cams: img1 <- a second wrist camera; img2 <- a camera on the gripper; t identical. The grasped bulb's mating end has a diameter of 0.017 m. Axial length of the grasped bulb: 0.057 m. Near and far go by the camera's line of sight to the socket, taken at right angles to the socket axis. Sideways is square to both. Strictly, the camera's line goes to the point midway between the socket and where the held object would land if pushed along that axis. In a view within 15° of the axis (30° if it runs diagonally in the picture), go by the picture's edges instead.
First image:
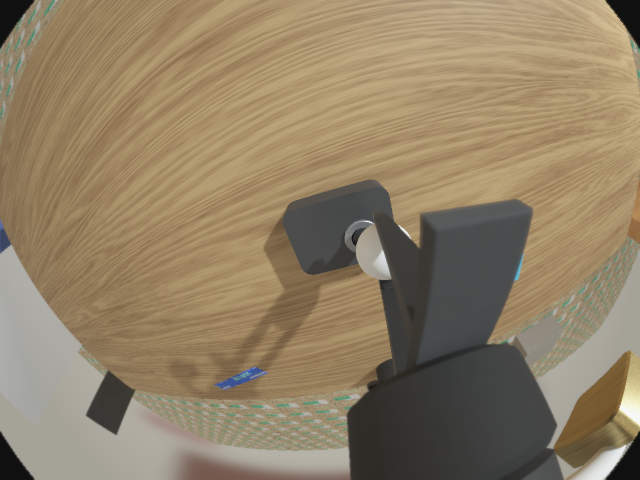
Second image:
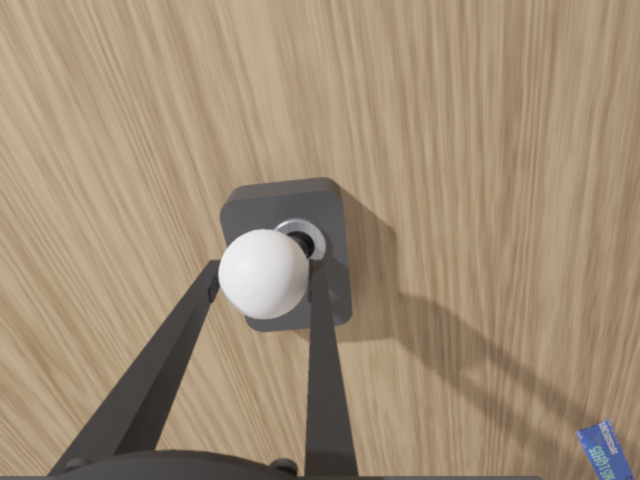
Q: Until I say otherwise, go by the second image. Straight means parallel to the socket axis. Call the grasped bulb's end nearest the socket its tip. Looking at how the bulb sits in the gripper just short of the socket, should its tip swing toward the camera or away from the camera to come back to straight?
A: Its tip should swing 12° toward the camera.

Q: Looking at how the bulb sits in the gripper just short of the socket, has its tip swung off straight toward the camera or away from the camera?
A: Its tip has swung 12° away from the camera.

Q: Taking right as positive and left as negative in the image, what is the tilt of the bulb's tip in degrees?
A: 15°

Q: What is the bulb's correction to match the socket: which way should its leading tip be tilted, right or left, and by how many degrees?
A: Left, 15 degrees

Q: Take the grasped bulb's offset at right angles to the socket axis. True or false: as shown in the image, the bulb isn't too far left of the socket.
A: False

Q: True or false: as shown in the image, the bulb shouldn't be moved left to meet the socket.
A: True
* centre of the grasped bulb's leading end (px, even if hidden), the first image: [362, 238]
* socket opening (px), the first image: [362, 238]
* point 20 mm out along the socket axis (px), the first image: [367, 250]
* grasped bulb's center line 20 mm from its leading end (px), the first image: [372, 244]
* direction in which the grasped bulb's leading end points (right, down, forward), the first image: [-0.19, -0.22, 0.96]
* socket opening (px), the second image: [297, 246]
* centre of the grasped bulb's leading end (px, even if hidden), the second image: [292, 251]
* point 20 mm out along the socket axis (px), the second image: [295, 266]
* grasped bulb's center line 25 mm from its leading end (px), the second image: [276, 264]
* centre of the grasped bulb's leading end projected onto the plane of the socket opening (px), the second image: [293, 247]
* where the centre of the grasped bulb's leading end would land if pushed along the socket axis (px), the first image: [361, 235]

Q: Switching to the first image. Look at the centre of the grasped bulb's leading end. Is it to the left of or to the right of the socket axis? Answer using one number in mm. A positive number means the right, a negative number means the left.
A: -0.1
